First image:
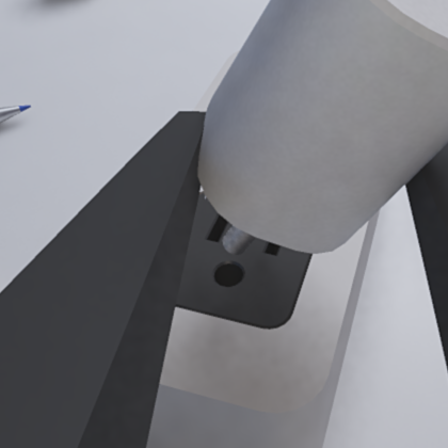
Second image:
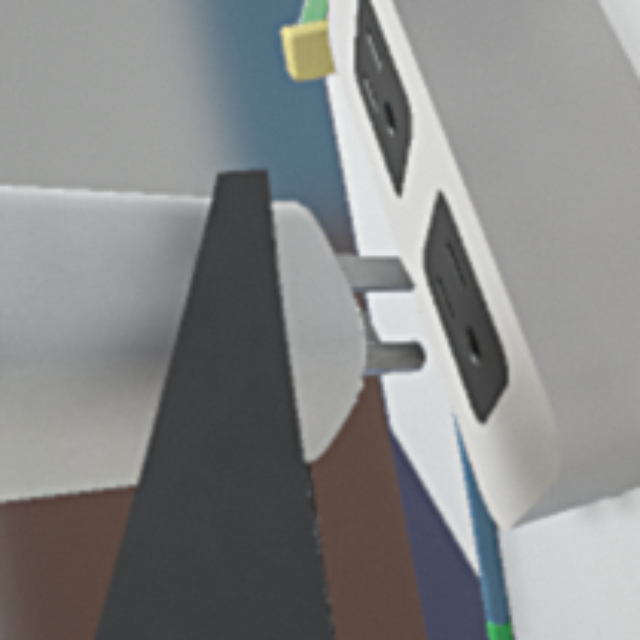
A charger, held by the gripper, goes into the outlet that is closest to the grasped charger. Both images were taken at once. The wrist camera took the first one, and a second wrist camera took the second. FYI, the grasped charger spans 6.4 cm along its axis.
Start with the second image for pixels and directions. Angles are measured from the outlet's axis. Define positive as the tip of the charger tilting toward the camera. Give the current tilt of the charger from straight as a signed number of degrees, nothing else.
-26

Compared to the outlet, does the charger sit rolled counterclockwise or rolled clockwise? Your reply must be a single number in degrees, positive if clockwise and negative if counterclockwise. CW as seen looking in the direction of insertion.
-15

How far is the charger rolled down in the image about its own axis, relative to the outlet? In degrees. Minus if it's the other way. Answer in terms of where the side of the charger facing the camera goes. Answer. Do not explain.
-15

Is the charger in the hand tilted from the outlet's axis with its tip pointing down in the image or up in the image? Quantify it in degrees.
10° down

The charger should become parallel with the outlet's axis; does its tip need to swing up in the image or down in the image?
Up

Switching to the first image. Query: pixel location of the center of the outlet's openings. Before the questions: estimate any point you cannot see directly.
[238, 251]

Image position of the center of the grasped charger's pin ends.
[236, 220]

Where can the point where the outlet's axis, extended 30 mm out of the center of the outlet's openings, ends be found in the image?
[232, 139]

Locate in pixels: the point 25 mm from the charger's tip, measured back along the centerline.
[296, 143]

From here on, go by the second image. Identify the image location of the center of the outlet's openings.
[460, 311]

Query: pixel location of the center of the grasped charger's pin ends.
[403, 326]

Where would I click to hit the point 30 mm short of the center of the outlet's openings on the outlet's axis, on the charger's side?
[272, 360]

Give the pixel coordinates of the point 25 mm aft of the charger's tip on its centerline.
[257, 331]

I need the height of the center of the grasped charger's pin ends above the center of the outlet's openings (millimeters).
9.4

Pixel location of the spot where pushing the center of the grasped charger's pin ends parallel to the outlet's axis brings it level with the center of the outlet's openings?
[460, 311]

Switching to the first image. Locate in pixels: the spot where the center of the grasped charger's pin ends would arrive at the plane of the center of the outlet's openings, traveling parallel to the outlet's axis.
[237, 251]

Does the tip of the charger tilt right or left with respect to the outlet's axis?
Left

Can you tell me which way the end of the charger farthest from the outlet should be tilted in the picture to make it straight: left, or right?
Left
